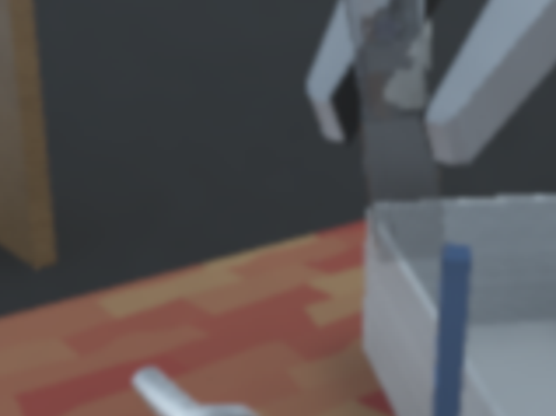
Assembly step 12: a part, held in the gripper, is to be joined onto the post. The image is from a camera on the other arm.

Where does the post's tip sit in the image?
(456, 251)

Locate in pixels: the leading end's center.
(410, 245)

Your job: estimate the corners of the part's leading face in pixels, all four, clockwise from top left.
(376, 234), (442, 227), (446, 257), (376, 264)

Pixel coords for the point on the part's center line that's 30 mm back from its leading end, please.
(389, 52)

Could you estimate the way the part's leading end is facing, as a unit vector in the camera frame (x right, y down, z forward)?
[0.09, 0.90, 0.43]

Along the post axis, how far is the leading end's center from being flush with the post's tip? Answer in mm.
0.9 mm

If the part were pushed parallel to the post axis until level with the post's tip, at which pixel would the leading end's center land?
(410, 251)

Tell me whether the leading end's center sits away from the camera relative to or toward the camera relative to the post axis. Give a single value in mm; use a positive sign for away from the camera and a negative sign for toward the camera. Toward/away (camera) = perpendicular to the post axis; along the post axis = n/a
-0.9

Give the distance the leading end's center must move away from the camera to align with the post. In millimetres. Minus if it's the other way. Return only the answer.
0.9

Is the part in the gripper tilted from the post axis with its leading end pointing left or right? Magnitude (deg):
right, 8.5°

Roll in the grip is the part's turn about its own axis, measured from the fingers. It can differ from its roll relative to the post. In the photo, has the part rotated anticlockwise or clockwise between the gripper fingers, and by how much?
It has rotated 29.7° anticlockwise between the fingers.

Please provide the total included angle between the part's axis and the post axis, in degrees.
8.5°
